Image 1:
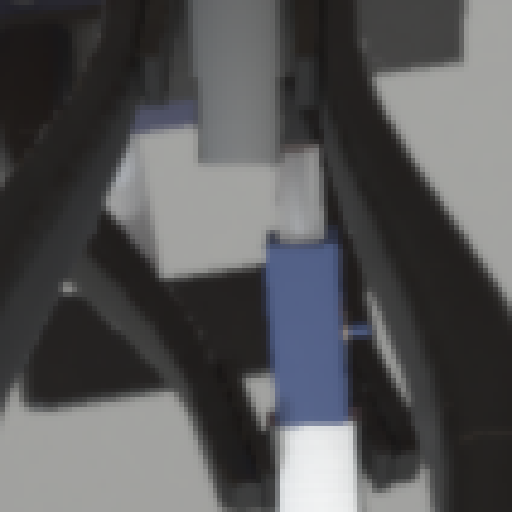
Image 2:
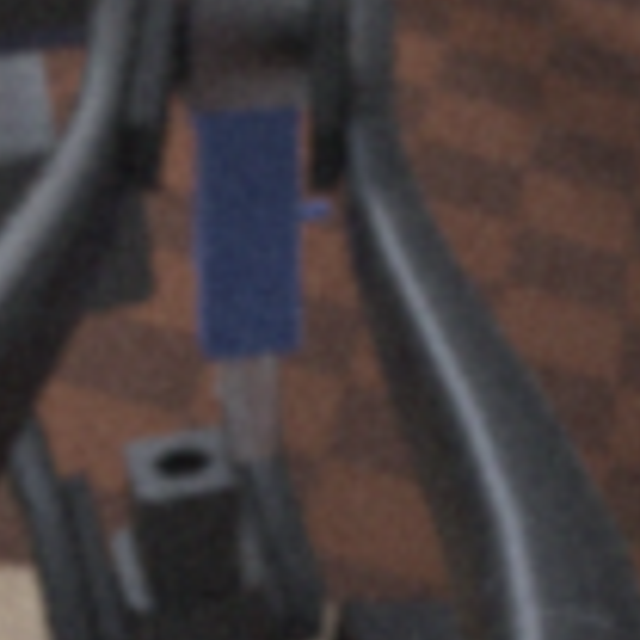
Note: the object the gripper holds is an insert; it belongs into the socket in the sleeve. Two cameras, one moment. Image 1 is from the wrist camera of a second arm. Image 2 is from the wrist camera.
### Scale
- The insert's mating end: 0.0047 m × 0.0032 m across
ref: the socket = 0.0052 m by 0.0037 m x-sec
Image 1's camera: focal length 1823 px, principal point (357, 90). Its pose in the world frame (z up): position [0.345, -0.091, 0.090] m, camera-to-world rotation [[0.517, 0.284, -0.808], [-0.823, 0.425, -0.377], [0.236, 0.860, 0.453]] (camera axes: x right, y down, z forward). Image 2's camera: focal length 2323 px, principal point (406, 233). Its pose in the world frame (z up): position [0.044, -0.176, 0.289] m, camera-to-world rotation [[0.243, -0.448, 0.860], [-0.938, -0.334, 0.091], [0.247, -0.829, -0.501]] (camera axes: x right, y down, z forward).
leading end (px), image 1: (295, 147)
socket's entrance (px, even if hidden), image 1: (241, 146)
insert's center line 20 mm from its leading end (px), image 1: (307, 326)
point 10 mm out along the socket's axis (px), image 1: (244, 228)
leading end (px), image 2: (249, 451)
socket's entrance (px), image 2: (182, 462)
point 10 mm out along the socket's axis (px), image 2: (178, 368)
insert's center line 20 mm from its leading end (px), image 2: (247, 226)
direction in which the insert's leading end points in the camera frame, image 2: [-0.02, 0.90, 0.43]
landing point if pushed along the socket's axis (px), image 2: (249, 455)
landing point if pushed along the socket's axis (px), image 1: (295, 143)
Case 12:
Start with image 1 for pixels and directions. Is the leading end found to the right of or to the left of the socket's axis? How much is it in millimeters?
5 mm right
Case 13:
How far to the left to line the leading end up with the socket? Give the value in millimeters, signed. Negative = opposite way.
5
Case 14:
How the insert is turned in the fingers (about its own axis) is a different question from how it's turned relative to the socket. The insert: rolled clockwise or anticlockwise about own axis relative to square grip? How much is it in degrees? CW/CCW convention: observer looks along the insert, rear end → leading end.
Hard to tell from this view: somewhere between 6° clockwise and 30° anticlockwise. A closer look or another angle would help.
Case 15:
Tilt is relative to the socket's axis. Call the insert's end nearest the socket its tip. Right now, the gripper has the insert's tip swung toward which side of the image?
Left
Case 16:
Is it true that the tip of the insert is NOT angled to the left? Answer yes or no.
no
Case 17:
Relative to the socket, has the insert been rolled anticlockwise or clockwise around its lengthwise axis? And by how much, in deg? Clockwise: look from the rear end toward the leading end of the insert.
Unclear from this view: probably between 29° clockwise and 8° anticlockwise. I'd look again from closer, or from another side.
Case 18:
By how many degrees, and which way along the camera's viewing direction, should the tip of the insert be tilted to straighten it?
12° toward the camera
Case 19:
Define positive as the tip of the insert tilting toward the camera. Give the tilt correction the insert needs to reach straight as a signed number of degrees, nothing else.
12
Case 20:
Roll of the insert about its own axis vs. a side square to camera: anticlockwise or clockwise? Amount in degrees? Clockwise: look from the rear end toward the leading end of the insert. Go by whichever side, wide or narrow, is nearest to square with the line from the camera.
Hard to tell from this view: somewhere between 13° clockwise and 35° anticlockwise. A closer look or another angle would help.
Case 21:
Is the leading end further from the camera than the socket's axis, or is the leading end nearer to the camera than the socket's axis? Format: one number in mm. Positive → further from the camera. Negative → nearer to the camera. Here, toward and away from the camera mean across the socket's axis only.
0
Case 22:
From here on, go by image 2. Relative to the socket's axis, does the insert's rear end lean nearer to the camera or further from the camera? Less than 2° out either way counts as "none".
further
